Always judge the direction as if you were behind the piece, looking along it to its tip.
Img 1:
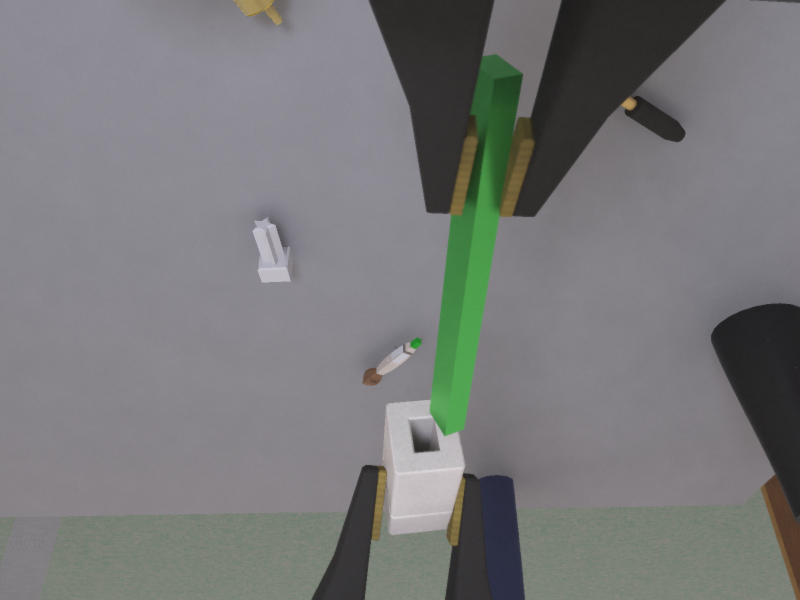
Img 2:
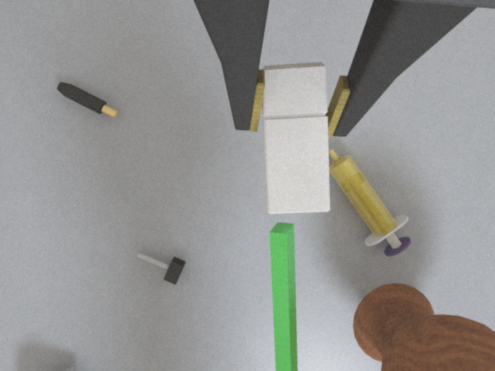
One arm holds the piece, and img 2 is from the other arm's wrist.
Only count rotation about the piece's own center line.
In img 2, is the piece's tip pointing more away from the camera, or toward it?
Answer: Toward
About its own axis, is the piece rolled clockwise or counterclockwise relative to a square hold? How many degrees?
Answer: Counterclockwise, 24°
